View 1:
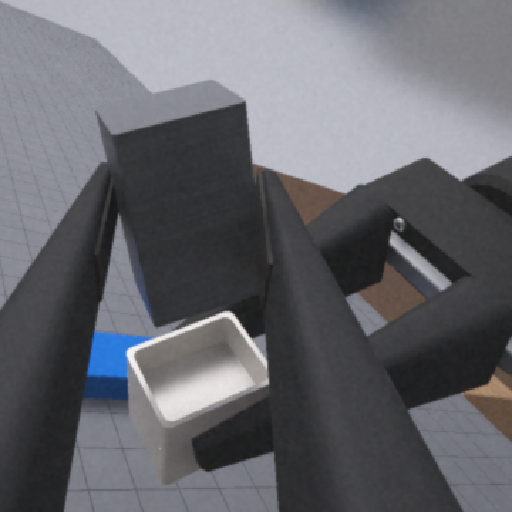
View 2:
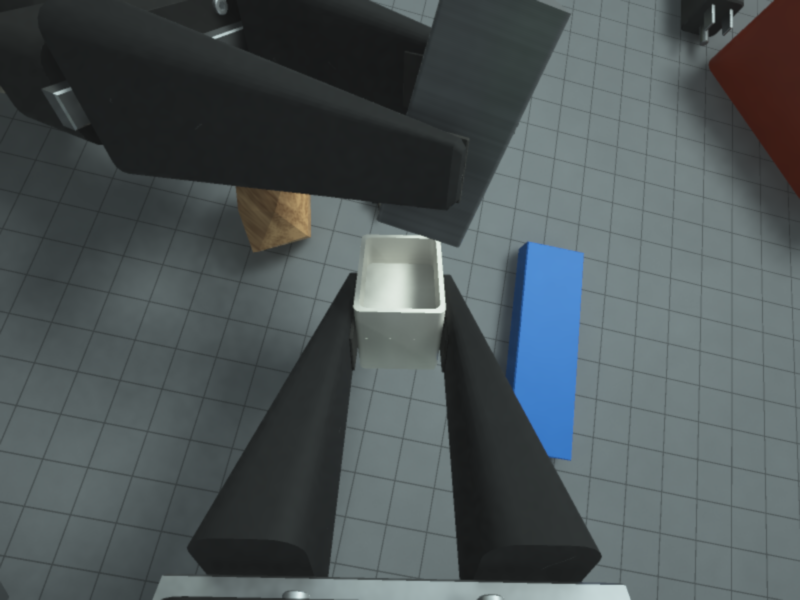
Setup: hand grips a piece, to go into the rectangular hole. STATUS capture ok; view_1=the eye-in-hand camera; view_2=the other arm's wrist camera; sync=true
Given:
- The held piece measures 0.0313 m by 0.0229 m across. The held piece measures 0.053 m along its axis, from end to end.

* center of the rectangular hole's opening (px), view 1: [200, 364]
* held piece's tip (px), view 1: [198, 286]
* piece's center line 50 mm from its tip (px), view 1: [168, 115]
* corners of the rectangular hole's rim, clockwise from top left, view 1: [130, 352], [228, 314], [272, 377], [167, 423]
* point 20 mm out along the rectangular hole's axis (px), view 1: [204, 321]
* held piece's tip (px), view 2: [424, 205]
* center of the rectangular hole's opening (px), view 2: [400, 270]
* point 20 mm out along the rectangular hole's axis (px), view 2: [401, 222]
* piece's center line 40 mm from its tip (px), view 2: [480, 52]
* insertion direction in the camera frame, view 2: [-0.01, 0.66, 0.75]
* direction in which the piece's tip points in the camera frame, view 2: [-0.27, 0.69, 0.67]
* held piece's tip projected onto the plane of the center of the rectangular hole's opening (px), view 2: [419, 272]
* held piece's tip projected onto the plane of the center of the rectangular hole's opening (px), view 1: [193, 347]

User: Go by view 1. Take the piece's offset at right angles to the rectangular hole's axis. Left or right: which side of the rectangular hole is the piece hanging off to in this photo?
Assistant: left

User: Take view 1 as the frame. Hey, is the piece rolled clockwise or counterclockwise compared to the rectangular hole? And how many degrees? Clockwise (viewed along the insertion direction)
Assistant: clockwise, 8.2°

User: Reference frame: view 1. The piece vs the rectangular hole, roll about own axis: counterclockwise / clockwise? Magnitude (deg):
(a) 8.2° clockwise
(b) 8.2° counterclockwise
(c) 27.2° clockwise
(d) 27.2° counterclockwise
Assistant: a

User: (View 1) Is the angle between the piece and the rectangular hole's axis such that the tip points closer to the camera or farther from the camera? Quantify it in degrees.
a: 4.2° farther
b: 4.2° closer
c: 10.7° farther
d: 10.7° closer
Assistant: d

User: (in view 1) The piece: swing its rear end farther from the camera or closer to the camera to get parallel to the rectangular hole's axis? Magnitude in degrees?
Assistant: closer, 10.7°

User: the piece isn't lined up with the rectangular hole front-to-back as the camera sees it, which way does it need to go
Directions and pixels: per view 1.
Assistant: forward, toward the camera

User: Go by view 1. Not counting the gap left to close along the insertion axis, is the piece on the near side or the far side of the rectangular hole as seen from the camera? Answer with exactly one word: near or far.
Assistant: far

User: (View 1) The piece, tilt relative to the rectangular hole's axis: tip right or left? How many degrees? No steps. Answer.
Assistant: right, 11.5°

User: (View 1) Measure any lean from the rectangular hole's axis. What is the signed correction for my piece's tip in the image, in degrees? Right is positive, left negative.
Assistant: -11.5°

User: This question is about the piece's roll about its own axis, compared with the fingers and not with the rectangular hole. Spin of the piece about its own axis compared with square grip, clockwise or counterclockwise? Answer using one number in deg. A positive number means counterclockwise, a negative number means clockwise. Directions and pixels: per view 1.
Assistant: 19.3
